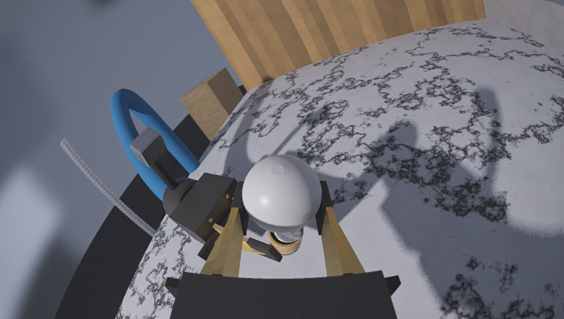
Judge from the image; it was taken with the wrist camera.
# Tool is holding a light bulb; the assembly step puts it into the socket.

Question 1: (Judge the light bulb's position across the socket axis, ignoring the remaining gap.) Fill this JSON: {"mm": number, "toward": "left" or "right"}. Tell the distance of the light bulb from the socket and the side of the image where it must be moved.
{"mm": 2, "toward": "left"}
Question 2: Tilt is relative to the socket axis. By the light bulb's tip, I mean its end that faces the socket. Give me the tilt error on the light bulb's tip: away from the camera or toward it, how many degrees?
Toward the camera, 2°
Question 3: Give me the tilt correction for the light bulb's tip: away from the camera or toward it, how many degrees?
Away from the camera, 2°
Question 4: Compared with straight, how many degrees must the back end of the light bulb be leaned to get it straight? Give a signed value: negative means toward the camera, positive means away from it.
-2°
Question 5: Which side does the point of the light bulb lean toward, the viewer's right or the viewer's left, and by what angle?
The viewer's right, 6°
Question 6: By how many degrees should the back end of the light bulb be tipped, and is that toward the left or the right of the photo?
6°, toward the right.
